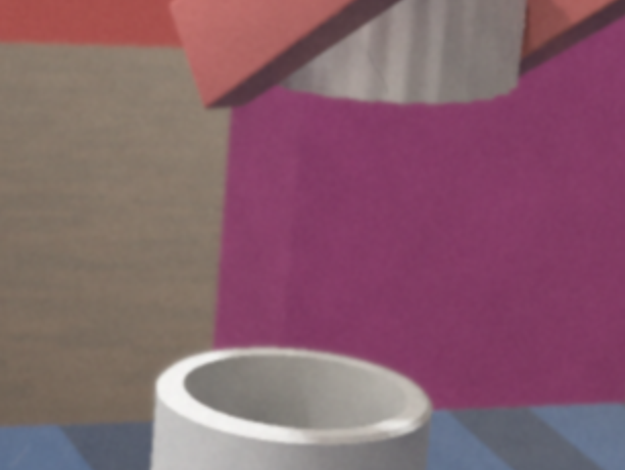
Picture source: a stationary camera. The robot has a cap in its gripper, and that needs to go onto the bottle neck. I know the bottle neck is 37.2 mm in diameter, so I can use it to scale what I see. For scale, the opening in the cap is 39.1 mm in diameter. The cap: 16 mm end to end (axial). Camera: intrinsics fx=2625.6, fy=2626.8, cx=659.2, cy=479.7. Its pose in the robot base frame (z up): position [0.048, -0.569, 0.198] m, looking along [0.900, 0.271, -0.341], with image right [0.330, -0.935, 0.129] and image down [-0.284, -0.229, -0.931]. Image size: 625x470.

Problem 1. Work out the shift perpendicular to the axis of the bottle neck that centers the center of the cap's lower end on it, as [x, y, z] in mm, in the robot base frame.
[-7.8, 1.0, 0.0]
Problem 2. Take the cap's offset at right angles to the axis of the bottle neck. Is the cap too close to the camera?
No.
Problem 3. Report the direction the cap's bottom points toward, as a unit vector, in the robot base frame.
[0.00, 0.00, -1.00]
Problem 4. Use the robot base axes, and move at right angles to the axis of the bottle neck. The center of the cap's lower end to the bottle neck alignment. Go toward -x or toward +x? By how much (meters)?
0.008 m -x
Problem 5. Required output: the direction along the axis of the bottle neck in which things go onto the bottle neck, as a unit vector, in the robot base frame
[0.00, 0.00, -1.00]
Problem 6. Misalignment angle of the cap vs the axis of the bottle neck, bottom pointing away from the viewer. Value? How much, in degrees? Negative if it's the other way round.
0.0
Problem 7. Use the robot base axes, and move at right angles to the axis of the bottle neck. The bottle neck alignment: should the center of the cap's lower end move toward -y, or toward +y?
+y
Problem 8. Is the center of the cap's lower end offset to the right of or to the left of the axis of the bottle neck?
Right
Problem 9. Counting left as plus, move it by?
4 mm
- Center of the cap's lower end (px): (357, 64)
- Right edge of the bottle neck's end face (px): (427, 402)
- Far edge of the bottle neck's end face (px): (300, 350)
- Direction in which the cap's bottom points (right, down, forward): [-0.13, 0.93, 0.34]
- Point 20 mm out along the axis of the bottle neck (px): (308, 249)
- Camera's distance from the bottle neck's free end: 36.1 cm
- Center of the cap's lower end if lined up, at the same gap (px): (324, 71)
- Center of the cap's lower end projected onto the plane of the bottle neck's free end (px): (328, 378)
